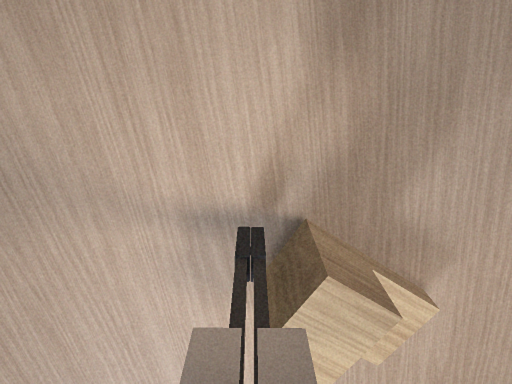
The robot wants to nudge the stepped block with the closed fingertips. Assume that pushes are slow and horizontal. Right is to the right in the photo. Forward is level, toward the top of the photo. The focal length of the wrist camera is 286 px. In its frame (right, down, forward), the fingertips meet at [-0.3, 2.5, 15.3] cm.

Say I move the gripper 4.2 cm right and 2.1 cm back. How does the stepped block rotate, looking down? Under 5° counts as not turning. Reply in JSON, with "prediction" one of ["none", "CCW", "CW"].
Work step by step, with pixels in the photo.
The push goes from [250, 238] to [326, 270].
In the photo, it goes mostly right.
The center of mass is at [333, 302]. Projected to the push's height, it's at [328, 290].
The push's line passes above the center of mass.
Pushing right, above the center of mass, turns it clockwise.
Answer: {"prediction": "CW"}

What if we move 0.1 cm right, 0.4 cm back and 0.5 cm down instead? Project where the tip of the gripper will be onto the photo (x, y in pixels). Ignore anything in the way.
[253, 239]

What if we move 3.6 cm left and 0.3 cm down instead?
[185, 235]

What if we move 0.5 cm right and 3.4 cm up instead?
[262, 280]

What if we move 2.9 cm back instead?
[251, 283]

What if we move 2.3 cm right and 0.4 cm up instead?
[294, 242]

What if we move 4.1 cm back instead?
[251, 299]
